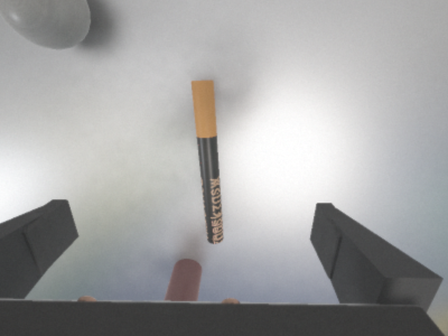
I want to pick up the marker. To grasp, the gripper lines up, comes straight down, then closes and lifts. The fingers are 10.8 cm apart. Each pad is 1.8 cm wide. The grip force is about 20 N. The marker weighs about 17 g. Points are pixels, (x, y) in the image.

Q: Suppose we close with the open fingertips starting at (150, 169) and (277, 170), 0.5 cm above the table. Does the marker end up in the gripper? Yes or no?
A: Yes
